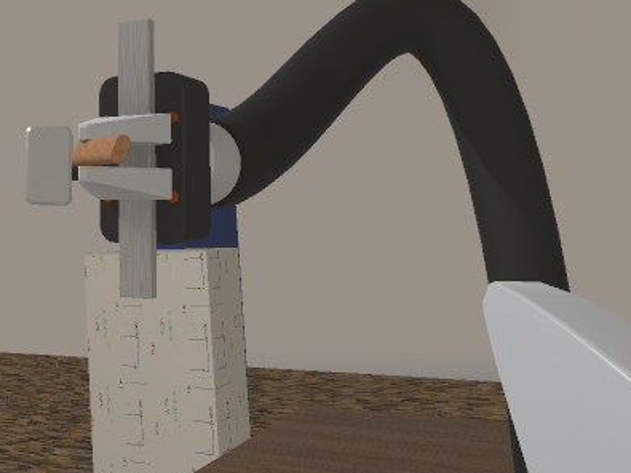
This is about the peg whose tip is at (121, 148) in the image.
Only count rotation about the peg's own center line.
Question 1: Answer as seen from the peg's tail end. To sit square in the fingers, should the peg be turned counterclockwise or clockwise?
clockwise

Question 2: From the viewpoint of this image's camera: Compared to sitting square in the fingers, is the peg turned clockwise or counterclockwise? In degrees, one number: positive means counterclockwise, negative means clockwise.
-25

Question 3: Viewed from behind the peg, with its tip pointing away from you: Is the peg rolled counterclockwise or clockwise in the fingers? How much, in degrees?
counterclockwise, 25°
